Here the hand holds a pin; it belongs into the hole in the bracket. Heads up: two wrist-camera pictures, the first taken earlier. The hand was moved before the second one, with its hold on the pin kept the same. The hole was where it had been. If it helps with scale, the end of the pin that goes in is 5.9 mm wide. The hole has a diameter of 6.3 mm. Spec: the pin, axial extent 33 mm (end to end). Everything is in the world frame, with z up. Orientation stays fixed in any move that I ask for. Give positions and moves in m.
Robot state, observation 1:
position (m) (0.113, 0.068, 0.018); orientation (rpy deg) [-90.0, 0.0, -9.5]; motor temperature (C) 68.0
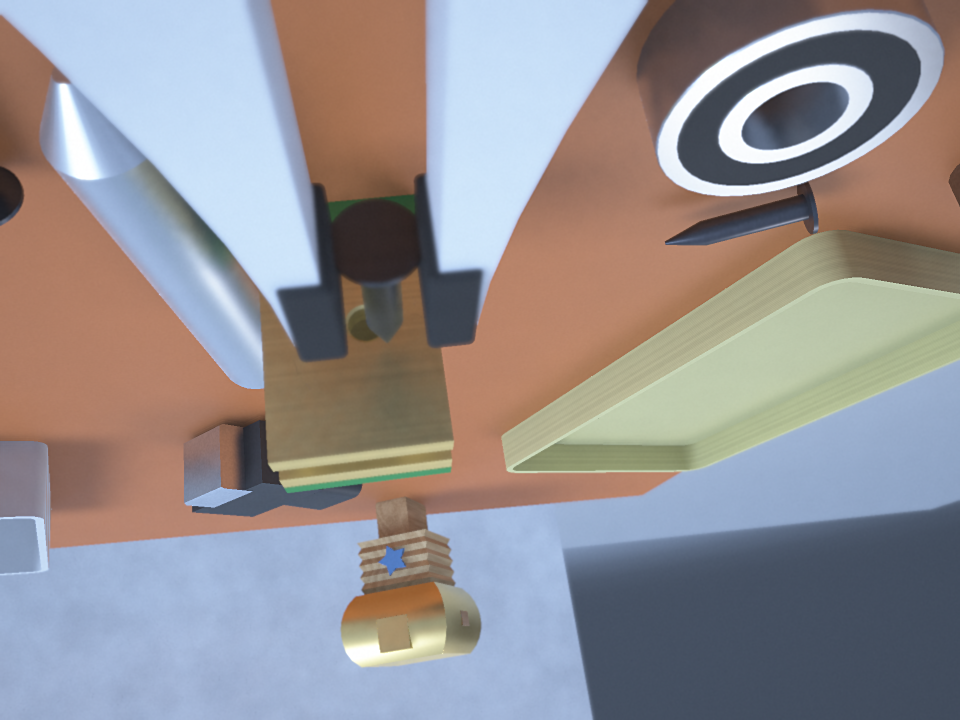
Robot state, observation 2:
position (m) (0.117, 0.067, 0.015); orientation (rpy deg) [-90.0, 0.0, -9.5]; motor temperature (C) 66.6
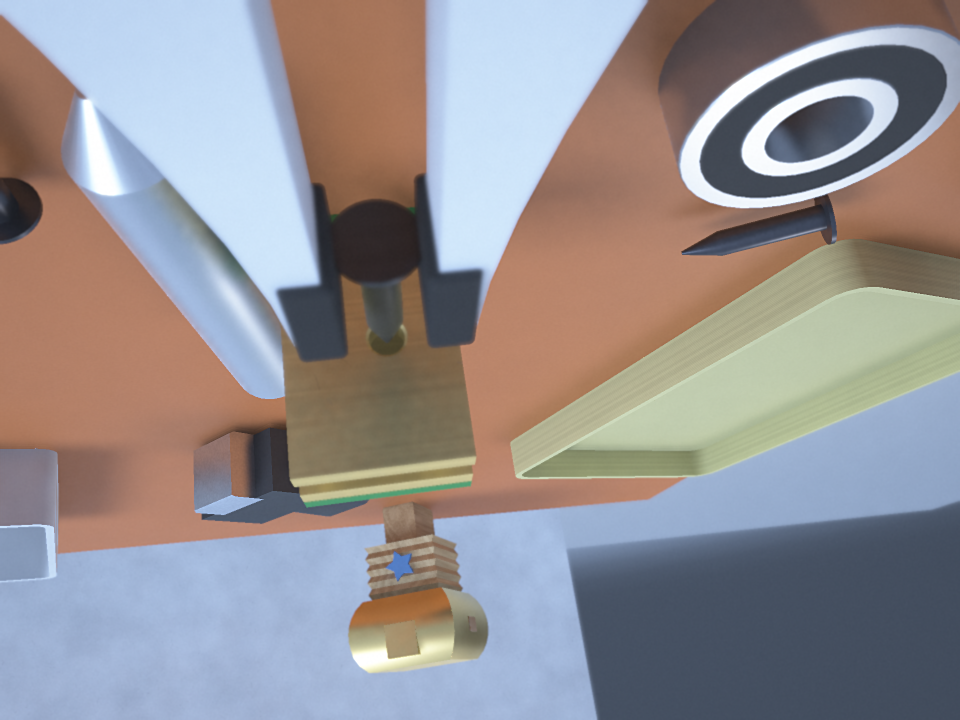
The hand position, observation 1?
(0.113, 0.068, 0.018)
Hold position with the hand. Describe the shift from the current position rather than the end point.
(0.000, 0.000, 0.000)
